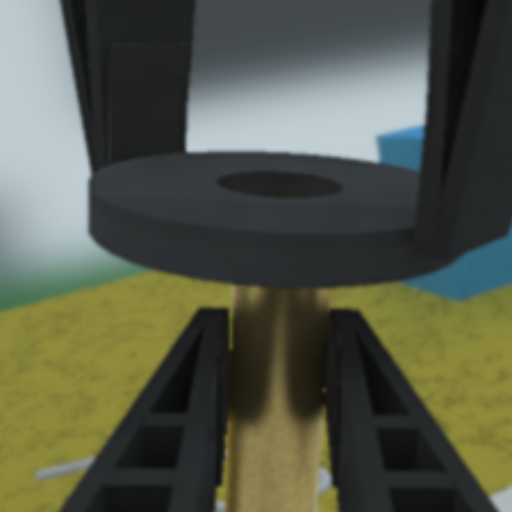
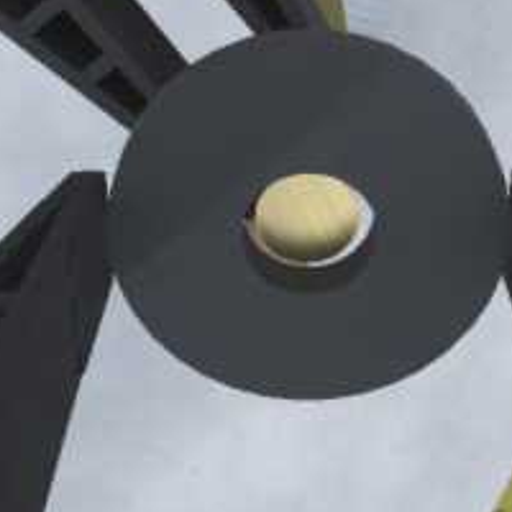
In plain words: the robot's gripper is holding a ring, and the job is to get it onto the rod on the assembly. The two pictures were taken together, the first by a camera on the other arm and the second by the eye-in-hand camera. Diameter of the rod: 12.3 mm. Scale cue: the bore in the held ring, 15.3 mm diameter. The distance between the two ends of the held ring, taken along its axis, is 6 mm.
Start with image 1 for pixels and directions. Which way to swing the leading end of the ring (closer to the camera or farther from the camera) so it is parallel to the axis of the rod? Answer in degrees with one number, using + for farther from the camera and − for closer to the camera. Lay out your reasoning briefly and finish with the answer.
Leading end at (278, 229)
10 mm back along its center line: (282, 148)
If it were straight, that would be at (281, 148)
The difference has a component of 0.0 px closer to the camera
At about 1.4 px/mm, that's 0.0 / 1.4 = 0.0 mm
Its back end leans asin(0.0 / 10) = 0° that way
=> 0

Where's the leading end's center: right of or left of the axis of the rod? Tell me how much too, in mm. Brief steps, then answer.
Leading end at (278, 229), rod at (284, 229)
Gap along the axis ≈ 0.2 mm
Pushed straight on, it lands at (277, 230)
Its miss has a component of 6.7 px left
Scale that way ≈ 8.18 px/mm
Offset = 6.7 / 8.18 = 0.8 mm
=> Left, 0.8 mm

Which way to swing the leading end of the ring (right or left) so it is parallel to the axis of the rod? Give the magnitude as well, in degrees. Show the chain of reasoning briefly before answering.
Leading end at (278, 229)
10 mm back along its center line: (282, 148)
If it were straight, that would be at (281, 148)
The difference has a component of 0.2 px right
At about 8.4 px/mm, that's 0.2 / 8.4 = 0.0 mm
Its back end leans asin(0.0 / 10) = 0° that way
=> 0°
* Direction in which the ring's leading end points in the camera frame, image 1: [-0.05, 0.97, 0.24]
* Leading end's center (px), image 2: (308, 210)
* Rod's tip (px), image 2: (307, 218)
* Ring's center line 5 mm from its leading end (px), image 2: (309, 232)
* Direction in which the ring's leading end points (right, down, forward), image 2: [-0.01, -0.34, 0.94]
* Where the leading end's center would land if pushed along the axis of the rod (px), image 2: (308, 209)

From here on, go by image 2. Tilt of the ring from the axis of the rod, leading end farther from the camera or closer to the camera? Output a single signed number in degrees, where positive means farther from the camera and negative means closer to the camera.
0
